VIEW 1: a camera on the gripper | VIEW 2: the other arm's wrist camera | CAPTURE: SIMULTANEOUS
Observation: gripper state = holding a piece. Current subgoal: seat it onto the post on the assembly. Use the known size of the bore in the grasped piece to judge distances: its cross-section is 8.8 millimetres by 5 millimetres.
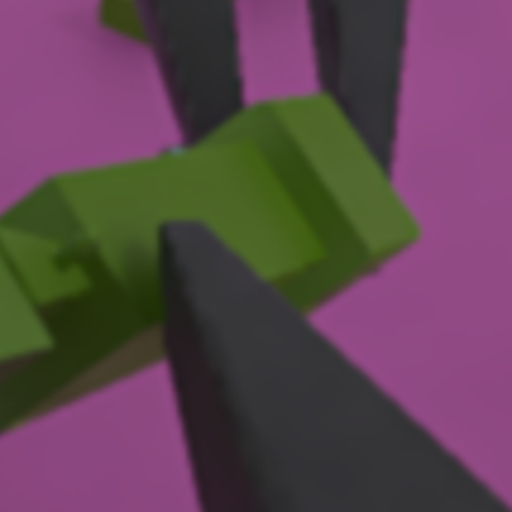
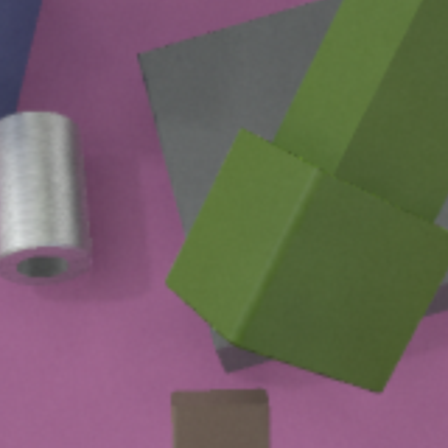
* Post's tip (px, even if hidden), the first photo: (333, 210)
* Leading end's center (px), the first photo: (288, 221)
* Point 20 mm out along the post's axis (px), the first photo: (391, 224)
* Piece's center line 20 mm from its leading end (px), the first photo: (198, 250)
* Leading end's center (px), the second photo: (271, 339)
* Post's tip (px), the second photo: (219, 397)
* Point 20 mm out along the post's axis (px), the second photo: (213, 163)
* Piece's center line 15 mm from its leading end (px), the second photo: (353, 181)
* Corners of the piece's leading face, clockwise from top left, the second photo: (159, 281), (304, 333), (385, 397), (230, 346)
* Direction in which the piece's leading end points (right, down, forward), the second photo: [-0.44, 0.89, 0.15]
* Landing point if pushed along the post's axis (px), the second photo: (272, 395)
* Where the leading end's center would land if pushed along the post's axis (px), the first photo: (277, 218)
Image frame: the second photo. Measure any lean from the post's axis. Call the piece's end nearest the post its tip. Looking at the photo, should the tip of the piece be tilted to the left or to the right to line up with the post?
To the right.
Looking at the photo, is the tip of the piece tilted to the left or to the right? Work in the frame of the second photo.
To the left.
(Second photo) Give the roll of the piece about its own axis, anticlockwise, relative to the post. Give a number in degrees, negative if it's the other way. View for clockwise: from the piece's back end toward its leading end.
28
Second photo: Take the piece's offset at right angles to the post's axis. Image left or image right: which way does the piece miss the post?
Image right
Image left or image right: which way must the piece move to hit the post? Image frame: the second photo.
Image left
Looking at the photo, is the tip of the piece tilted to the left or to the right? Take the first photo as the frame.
To the right.
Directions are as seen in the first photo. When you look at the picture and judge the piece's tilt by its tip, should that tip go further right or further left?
The tip should go further left.
